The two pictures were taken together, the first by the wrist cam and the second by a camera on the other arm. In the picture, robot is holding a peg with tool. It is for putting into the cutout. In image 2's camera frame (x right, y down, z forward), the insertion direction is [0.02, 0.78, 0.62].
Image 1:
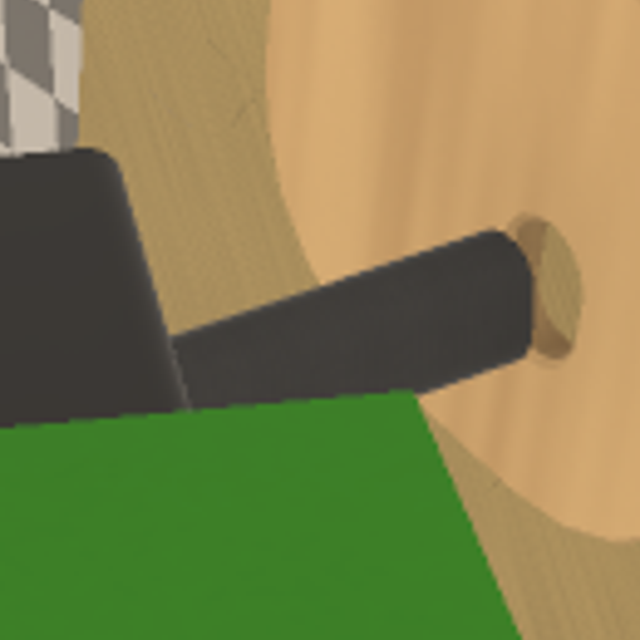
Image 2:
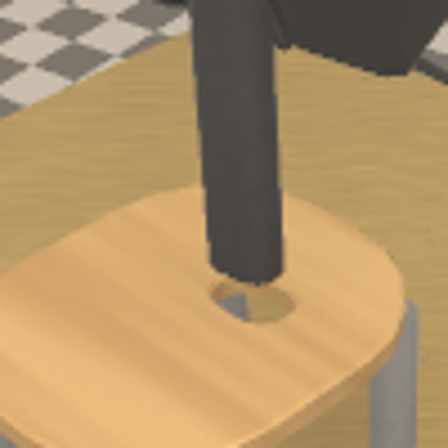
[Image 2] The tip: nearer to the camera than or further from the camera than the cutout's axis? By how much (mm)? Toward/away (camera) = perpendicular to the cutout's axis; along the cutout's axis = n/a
1 mm further

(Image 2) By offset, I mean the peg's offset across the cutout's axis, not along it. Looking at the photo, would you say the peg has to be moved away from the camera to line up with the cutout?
No

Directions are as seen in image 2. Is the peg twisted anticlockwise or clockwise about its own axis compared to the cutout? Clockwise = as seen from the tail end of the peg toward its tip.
anticlockwise

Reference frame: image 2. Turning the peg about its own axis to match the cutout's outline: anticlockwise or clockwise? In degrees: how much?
9° clockwise

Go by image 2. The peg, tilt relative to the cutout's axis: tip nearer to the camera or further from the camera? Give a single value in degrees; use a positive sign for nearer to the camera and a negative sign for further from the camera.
0
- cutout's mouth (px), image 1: (538, 291)
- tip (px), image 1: (505, 294)
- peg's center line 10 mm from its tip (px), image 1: (356, 346)
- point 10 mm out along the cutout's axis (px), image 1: (392, 342)
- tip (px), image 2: (246, 265)
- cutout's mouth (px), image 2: (252, 295)
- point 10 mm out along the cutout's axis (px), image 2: (247, 211)
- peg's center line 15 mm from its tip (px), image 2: (238, 135)
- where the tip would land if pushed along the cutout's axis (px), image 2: (248, 288)
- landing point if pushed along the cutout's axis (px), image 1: (546, 280)

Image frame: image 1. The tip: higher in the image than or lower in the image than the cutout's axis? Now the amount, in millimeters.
0 mm
